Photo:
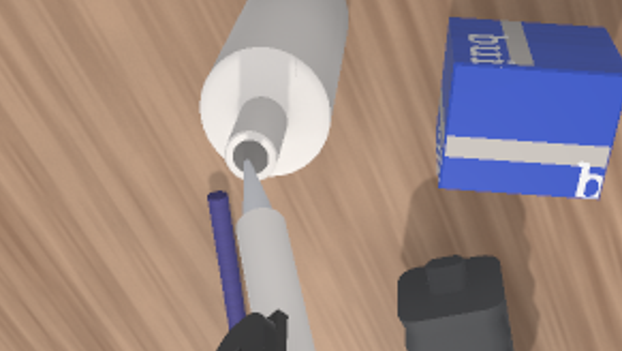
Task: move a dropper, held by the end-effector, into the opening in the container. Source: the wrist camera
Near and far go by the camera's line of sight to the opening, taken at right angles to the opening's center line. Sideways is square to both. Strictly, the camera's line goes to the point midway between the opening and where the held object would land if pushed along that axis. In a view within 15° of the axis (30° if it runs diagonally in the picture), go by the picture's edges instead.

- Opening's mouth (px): (250, 157)
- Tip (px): (247, 162)
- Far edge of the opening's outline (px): (245, 173)
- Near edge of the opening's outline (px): (256, 141)
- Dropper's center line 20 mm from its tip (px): (261, 230)
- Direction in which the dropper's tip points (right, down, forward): [-0.20, -0.80, 0.56]
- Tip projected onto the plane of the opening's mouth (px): (247, 161)

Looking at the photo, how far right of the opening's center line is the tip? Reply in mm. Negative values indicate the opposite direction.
-0.3

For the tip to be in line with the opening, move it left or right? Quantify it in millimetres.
0.3 mm right

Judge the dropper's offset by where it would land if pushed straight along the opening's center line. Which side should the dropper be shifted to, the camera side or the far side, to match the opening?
The camera side, 1.0 mm.

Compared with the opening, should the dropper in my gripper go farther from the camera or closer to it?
It should go closer to the camera.

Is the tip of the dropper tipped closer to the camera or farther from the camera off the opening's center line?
Closer

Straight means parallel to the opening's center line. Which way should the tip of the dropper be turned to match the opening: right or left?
Right

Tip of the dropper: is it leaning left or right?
Left.
